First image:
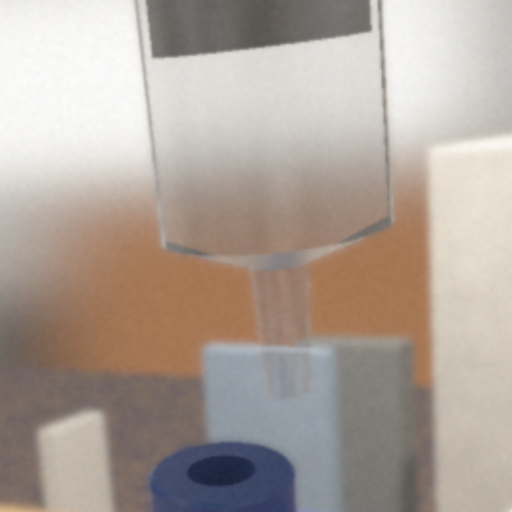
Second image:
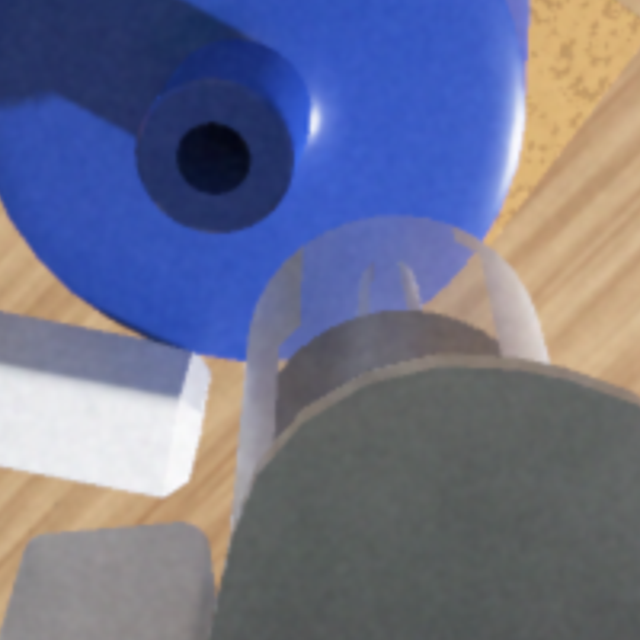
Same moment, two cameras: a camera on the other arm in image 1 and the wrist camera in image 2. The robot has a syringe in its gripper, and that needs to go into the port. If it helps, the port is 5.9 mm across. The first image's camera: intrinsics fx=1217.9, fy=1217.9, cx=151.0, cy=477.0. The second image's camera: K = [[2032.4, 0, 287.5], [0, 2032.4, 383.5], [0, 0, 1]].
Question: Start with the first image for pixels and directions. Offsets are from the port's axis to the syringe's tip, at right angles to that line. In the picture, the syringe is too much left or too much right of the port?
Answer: Too much right
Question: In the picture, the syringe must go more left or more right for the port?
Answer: More left
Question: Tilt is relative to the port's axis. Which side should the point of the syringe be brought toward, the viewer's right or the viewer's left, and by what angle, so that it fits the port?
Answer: The viewer's left, 2°
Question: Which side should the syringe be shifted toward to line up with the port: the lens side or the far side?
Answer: the lens side
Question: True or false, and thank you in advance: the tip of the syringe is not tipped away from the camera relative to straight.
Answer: True
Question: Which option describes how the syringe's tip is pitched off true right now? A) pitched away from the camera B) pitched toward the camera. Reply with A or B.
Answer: B
